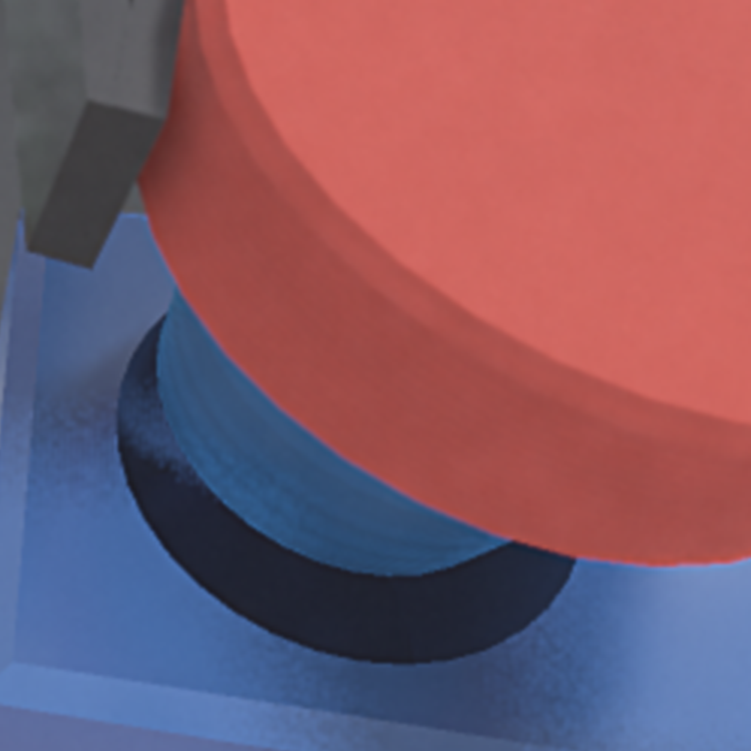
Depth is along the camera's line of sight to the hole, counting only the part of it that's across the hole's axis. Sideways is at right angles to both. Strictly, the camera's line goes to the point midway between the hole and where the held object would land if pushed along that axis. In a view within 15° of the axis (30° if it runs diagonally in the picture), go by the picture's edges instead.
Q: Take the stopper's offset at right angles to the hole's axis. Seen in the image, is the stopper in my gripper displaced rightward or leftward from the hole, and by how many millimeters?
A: Leftward, 1.7 mm

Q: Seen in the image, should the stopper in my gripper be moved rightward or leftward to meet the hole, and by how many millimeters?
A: Rightward, 1.7 mm

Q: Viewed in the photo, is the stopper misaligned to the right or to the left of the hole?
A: Left

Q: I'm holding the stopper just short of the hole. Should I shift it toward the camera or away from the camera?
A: I should shift it toward the camera.

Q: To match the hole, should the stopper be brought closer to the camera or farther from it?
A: Closer

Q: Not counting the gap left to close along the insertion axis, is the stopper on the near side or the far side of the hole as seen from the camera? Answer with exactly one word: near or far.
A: far

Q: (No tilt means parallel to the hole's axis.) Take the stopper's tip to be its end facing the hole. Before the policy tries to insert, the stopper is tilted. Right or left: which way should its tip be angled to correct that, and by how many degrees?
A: Right, 6 degrees

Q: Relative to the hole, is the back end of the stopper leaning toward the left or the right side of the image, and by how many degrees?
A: Toward the right side, 6 degrees

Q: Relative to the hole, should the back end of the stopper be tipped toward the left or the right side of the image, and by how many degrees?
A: Toward the left side, 6 degrees
